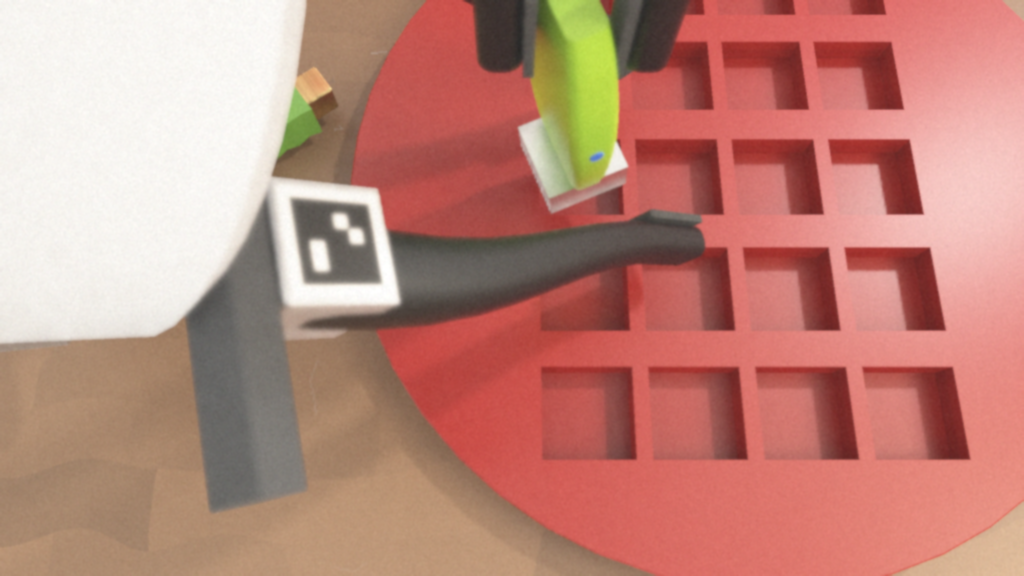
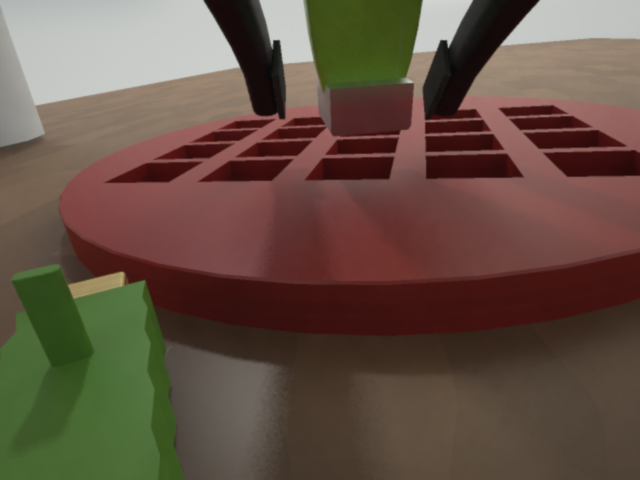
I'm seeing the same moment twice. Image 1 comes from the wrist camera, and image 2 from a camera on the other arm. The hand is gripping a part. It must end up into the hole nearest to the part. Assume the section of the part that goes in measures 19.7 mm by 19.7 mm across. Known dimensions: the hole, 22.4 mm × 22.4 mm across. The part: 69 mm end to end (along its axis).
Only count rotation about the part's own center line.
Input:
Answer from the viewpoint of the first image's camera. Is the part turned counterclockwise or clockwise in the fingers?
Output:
Counterclockwise
